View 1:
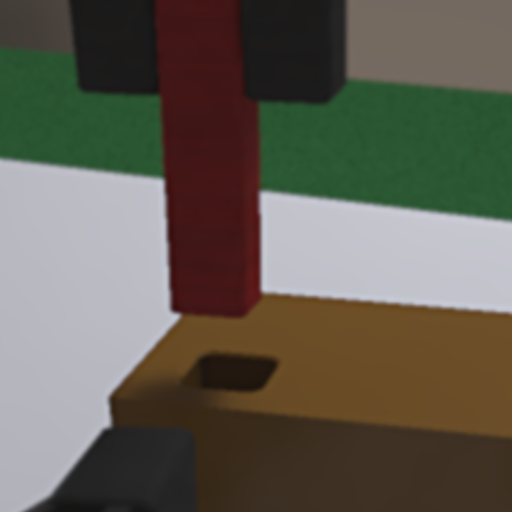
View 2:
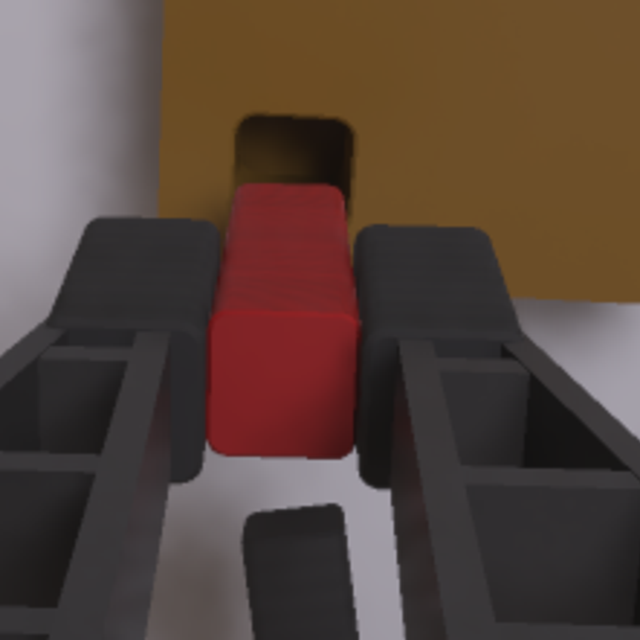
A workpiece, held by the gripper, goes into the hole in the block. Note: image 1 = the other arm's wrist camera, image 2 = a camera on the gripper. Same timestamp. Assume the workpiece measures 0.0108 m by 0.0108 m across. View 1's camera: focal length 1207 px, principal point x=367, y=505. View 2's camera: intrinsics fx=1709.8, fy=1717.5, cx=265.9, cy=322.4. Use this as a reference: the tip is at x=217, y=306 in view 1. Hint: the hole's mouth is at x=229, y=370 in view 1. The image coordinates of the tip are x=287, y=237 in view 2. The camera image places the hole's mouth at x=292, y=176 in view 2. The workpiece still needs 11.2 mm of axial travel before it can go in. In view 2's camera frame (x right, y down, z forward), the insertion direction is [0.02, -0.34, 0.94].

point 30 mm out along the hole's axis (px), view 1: x=218, y=163

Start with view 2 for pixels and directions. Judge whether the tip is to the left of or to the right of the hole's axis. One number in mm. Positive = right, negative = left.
-0.3
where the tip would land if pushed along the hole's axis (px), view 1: x=221, y=379

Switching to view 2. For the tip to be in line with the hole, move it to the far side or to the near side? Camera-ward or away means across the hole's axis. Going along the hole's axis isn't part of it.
near side
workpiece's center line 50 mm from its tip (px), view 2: x=282, y=386
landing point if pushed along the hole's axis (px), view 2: x=288, y=206
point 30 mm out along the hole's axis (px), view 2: x=290, y=266

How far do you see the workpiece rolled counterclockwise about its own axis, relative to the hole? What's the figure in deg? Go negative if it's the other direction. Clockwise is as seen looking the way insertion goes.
1

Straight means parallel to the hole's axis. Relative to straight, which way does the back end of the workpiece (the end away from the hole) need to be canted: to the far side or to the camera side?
Far side
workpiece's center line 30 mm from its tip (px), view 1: x=210, y=77
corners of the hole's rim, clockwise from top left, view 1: x=202, y=350, x=281, y=358, x=258, y=392, x=174, y=384
